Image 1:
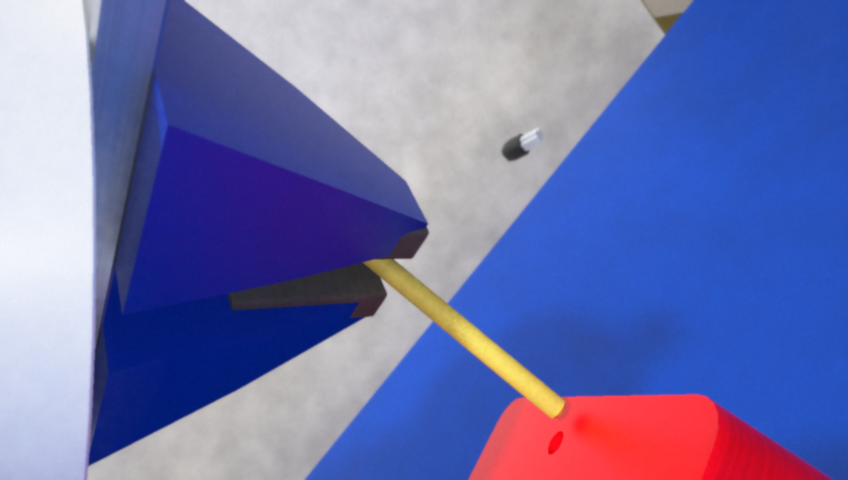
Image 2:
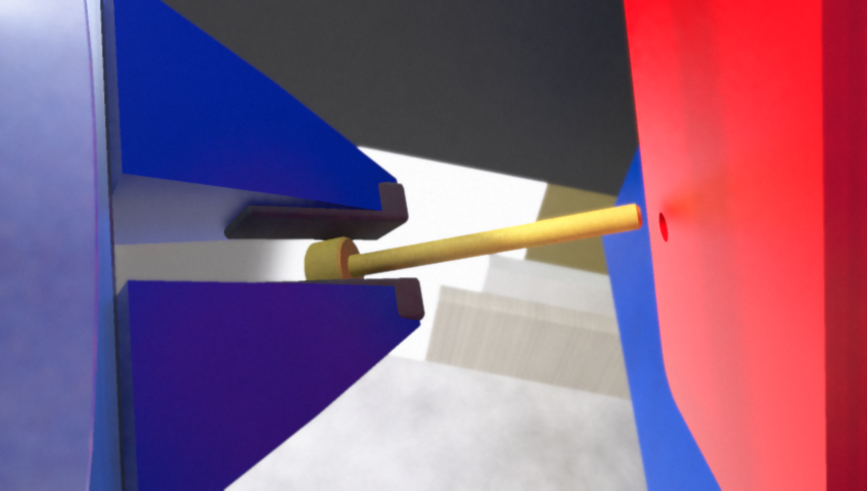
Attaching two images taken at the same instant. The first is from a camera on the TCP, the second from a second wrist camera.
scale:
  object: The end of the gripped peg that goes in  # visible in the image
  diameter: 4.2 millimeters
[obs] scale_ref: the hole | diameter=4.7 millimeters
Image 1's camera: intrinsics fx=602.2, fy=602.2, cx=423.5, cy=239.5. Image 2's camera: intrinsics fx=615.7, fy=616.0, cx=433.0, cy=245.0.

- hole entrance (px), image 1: (555, 442)
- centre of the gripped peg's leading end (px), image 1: (560, 411)
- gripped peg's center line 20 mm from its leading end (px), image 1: (476, 341)
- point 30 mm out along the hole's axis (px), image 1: (417, 354)
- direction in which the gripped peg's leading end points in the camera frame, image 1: [0.77, 0.64, -0.02]
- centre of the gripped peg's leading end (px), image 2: (640, 215)
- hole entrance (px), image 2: (663, 227)
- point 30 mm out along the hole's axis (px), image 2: (471, 261)
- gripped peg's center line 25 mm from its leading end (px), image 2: (490, 242)
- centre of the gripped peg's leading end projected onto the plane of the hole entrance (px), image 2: (653, 213)
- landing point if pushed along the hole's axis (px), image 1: (569, 417)
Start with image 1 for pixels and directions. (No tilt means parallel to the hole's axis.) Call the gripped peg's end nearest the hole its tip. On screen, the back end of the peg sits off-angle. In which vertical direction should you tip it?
Down
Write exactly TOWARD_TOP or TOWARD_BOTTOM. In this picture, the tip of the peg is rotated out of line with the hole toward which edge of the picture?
TOWARD_BOTTOM
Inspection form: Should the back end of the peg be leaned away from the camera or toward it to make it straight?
The back end should be leaned 4° toward the camera.
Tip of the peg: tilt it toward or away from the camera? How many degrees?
Away, 4°
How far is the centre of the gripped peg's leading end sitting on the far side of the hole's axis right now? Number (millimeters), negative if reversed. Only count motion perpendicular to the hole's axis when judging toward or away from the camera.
0.5
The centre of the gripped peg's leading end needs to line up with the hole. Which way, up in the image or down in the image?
down
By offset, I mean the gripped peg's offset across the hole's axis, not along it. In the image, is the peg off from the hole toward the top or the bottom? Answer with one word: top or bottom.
top
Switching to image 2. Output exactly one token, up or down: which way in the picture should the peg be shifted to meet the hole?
down
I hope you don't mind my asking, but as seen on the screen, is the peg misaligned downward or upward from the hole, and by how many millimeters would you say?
Upward, 2.4 mm
